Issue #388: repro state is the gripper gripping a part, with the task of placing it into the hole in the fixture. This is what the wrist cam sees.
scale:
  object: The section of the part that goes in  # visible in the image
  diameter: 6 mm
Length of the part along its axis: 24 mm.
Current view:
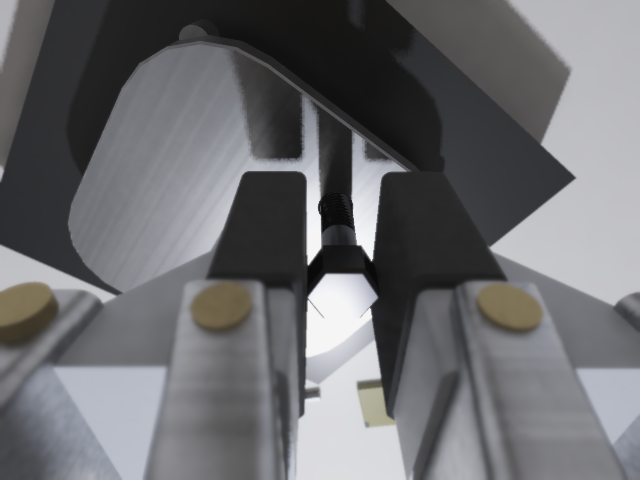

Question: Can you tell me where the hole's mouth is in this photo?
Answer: (335, 207)
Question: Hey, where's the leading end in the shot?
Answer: (336, 205)
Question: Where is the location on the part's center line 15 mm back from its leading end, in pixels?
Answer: (339, 255)
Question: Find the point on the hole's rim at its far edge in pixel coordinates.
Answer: (336, 222)
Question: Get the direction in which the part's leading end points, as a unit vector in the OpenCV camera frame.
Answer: [0.00, -0.57, 0.82]
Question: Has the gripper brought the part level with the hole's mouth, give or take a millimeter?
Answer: Yes
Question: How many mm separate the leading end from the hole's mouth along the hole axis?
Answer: 0.1 mm
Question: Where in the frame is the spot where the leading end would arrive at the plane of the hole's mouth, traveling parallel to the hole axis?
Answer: (336, 204)
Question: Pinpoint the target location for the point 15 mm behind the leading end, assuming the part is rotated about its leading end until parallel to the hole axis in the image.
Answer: (339, 255)
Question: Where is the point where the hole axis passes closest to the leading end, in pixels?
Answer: (335, 207)
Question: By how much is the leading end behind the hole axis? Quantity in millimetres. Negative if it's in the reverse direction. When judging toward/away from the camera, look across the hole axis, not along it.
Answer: -0.6
